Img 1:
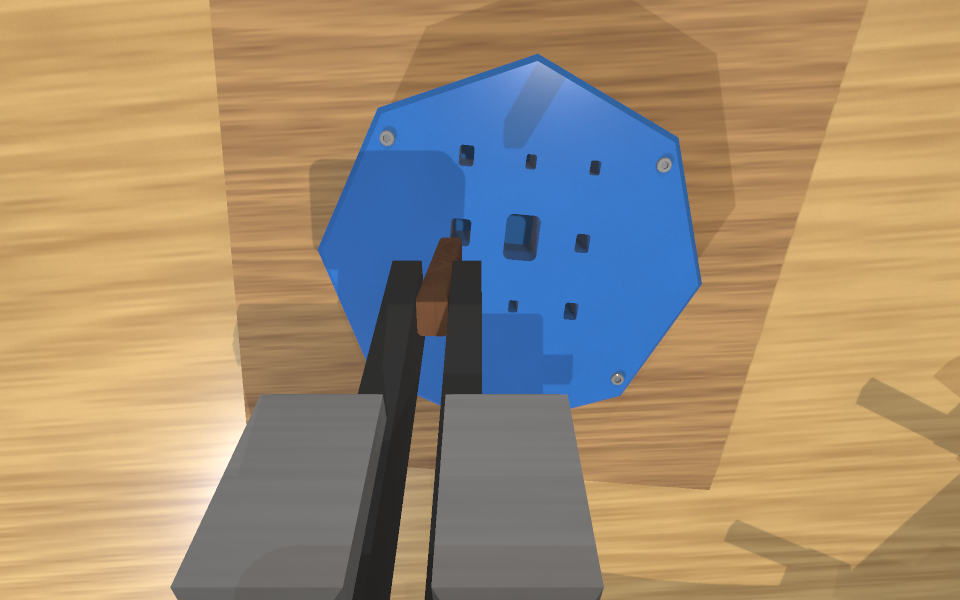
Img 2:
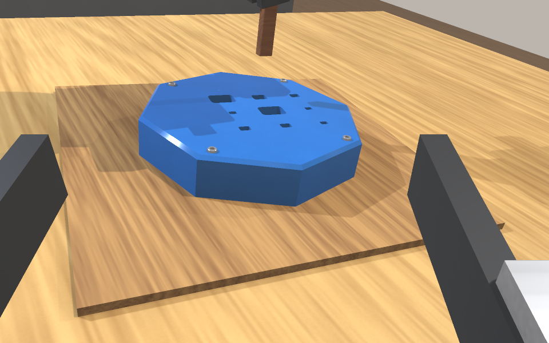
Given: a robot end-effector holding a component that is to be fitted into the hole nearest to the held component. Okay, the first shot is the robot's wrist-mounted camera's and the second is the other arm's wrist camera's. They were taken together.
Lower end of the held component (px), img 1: [450, 252]
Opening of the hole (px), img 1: [460, 232]
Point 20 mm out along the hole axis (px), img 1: [457, 250]
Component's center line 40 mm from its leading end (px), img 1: [433, 310]
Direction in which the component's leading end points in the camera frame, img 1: [0.02, -0.36, 0.93]
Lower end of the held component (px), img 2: [263, 54]
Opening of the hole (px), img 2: [259, 97]
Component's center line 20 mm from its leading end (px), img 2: [267, 17]
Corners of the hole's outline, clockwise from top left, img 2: [250, 95], [264, 94], [268, 98], [254, 99]
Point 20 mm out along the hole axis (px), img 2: [263, 63]
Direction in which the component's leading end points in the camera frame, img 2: [-0.12, 0.87, 0.49]
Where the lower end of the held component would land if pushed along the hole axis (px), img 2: [259, 95]
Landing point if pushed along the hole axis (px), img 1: [455, 230]

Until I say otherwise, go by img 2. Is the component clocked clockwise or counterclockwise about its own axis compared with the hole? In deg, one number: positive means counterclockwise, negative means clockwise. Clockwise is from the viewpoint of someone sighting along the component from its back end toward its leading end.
5.3

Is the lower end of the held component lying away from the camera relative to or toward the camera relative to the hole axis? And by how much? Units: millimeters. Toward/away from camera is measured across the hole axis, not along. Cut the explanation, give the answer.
Away, 1.7 mm

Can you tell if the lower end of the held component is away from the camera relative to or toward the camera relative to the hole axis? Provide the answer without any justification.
Away
